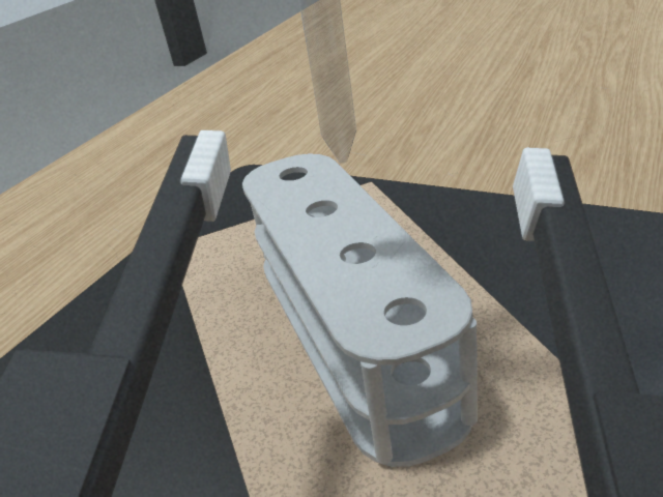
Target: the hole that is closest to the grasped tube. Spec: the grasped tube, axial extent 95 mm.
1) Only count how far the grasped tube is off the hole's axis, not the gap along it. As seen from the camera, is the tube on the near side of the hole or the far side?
far
